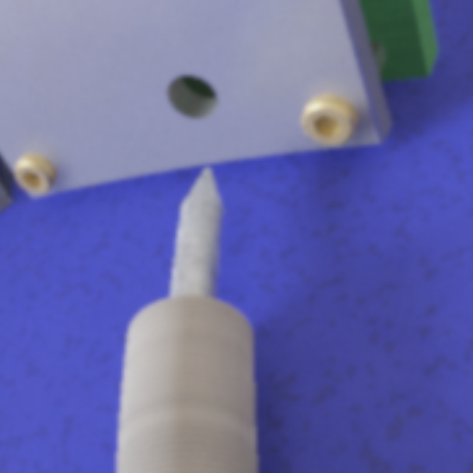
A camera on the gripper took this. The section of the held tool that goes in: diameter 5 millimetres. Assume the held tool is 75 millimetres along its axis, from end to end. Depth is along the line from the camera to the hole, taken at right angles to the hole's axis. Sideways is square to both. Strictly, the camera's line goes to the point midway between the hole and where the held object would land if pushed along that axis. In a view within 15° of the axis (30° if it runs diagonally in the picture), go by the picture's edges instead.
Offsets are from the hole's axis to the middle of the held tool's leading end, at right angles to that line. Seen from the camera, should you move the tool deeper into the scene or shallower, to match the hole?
Shallower

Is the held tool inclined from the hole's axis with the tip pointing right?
No

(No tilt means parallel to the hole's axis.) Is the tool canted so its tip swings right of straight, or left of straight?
Left
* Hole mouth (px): x=192, y=97
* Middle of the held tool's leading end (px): x=208, y=170
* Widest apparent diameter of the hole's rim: 53 px
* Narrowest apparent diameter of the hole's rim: 41 px
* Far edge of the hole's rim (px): x=182, y=115
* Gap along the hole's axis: 7.2 mm
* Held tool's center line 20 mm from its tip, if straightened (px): x=148, y=300
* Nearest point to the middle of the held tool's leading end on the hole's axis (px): x=169, y=134
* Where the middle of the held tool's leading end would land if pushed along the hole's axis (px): x=227, y=132
